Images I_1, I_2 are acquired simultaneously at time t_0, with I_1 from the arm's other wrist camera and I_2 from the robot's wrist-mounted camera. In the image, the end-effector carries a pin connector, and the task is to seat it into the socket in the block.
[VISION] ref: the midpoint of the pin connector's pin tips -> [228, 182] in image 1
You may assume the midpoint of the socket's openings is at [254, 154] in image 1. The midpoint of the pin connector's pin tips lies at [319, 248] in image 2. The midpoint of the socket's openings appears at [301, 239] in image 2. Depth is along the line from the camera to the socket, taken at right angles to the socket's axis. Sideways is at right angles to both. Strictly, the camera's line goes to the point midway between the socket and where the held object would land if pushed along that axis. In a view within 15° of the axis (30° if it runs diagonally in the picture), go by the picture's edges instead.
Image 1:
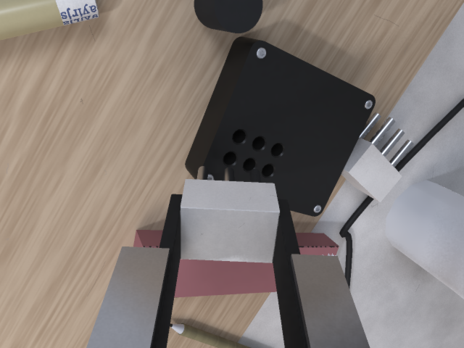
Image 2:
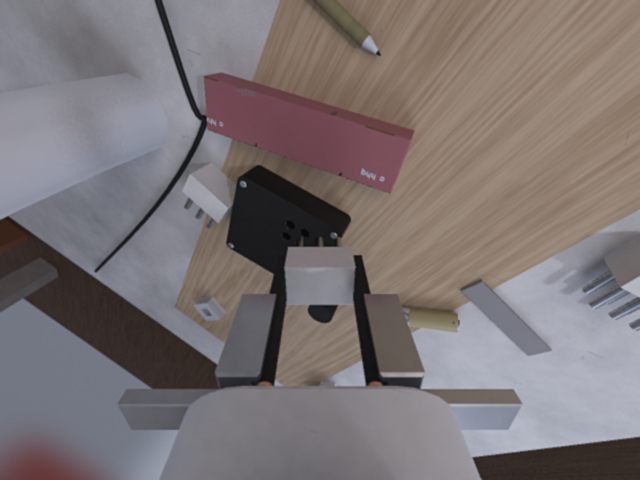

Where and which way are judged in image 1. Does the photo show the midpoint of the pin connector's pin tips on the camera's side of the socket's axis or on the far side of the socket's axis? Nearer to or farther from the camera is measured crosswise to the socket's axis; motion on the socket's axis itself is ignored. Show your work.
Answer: Image 1: leading end at [228, 182], socket at [254, 154]
Image 2: leading end at [319, 248], socket at [301, 239]
Let g be the gap along the axis, d the offset away from image 1's camera, and s the offset downward in image 1
s ≈ 19.0 mm
In image 1 it looks -1.9 mm out along the axis: 0.54 g + 0.84 d - 0.07 s = -1.9
In image 2 it looks -2.6 mm out along the axis: 0.69 g - 0.13 d - 0.71 s = -2.6
Solving: g = 14.0 mm, d = -9.7 mm
=> camera's side
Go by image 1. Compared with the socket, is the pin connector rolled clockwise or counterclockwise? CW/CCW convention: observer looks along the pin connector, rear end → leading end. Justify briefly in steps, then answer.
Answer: Across its leading end, its midline runs from [199, 181] to [257, 184]
Matched to the socket, that would run from [201, 172] to [254, 193]
So it's rolled about 22° counterclockwise
=> counterclockwise
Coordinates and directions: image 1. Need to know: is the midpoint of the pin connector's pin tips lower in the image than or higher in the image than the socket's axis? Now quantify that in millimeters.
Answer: lower, 19.0 mm
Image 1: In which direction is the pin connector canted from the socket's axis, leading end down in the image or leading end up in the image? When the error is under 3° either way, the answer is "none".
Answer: up
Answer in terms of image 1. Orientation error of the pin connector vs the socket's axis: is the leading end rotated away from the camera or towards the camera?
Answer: away
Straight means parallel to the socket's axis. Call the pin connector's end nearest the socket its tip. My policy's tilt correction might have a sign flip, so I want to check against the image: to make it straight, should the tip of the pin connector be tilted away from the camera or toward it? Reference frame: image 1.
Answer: The tip should be tilted toward the camera.
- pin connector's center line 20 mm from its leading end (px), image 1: [228, 206]
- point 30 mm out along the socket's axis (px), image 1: [283, 176]
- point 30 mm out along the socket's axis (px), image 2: [282, 264]
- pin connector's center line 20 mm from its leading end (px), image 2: [319, 265]
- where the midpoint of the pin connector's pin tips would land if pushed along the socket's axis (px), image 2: [327, 236]
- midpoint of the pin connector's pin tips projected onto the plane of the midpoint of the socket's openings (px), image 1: [217, 172]
